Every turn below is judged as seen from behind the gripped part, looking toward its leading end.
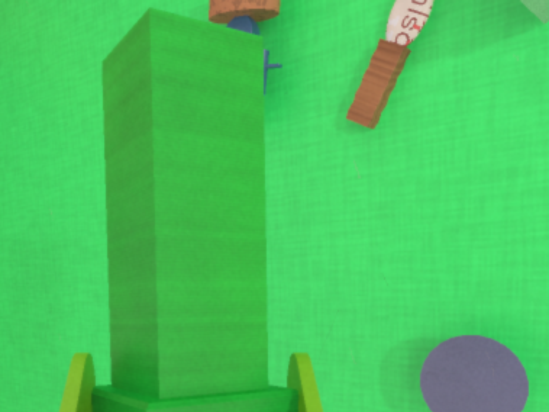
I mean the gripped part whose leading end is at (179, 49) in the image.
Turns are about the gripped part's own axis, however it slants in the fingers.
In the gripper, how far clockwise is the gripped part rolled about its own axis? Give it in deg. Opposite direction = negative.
+29
